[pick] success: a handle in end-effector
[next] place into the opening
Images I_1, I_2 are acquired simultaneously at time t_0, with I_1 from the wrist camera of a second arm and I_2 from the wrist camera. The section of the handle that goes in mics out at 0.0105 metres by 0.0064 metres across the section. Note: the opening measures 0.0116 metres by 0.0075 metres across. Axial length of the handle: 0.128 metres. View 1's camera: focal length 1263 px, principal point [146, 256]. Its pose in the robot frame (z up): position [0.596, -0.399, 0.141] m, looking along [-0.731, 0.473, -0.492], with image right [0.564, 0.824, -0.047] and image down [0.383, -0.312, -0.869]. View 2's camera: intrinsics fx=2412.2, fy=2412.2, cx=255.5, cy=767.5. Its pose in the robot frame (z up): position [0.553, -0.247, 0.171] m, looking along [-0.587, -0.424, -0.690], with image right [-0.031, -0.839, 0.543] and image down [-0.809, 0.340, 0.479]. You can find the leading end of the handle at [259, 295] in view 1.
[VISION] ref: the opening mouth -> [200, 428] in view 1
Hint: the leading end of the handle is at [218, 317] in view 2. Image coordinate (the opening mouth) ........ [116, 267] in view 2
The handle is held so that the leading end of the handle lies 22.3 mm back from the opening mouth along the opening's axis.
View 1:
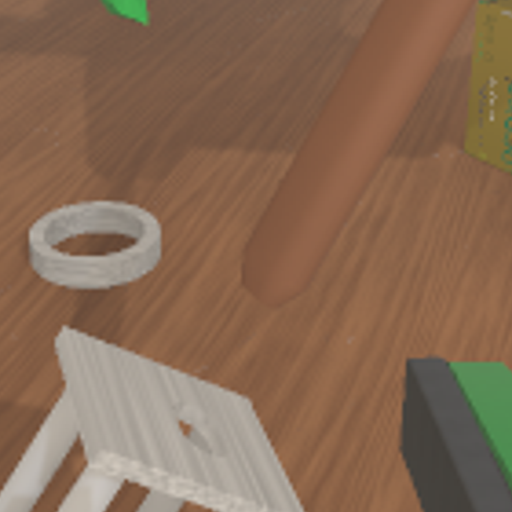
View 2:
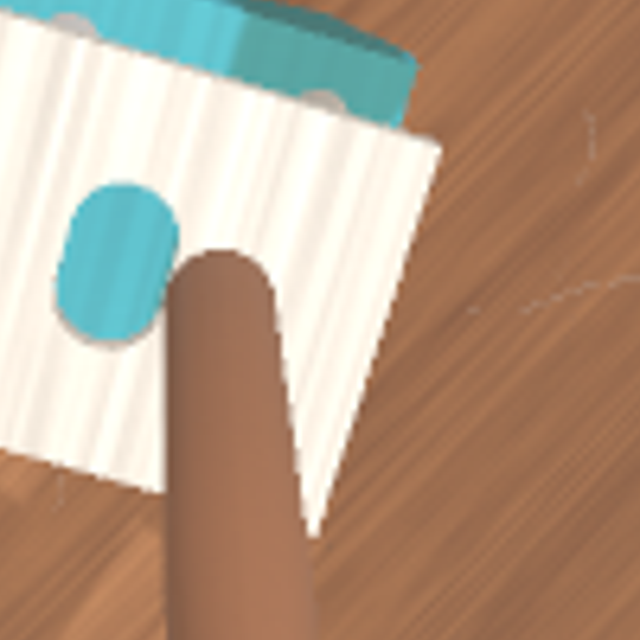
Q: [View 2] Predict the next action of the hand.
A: Tilt the handle's tail end 4° up in the image, pivoting on its leading end. Turn it 17° clockwise, as seen from its tail end. Shift the handle 7.0 mm left and 1.8 mm down in the image. Then push it straight in.
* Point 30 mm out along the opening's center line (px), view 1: [321, 249]
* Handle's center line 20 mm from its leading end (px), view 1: [339, 156]
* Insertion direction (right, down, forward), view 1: [-0.50, 0.80, 0.32]
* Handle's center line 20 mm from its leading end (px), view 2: [226, 434]
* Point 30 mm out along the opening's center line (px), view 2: [95, 381]
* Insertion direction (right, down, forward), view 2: [-0.01, -0.40, 0.91]
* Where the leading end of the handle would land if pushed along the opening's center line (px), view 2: [218, 239]
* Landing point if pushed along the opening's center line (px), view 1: [168, 431]

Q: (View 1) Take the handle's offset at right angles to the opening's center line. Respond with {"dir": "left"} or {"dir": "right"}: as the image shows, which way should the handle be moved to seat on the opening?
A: {"dir": "right"}

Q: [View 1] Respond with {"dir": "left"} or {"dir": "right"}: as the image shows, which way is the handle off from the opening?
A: {"dir": "left"}
